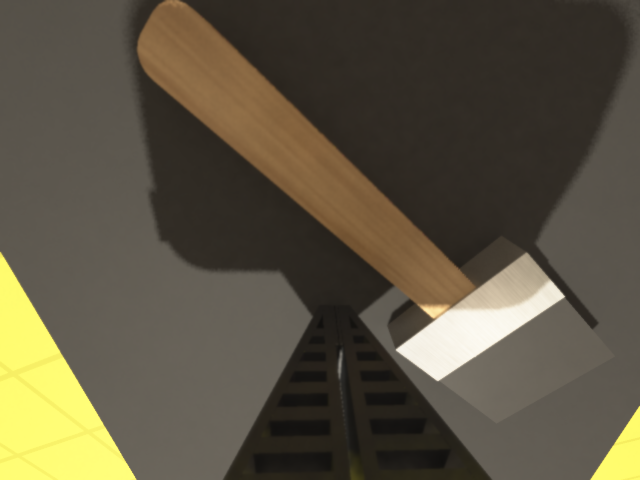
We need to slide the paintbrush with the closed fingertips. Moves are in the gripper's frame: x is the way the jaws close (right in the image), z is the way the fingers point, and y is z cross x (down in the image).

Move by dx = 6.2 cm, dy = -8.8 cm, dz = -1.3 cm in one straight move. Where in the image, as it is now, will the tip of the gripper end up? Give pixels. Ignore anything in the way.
[635, 52]

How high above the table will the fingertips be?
1.8 cm

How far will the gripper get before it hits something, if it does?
About 1.9 cm

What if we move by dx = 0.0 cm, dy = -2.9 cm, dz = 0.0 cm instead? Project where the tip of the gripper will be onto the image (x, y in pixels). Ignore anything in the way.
[337, 256]

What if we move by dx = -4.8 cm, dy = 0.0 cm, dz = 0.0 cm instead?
[206, 323]
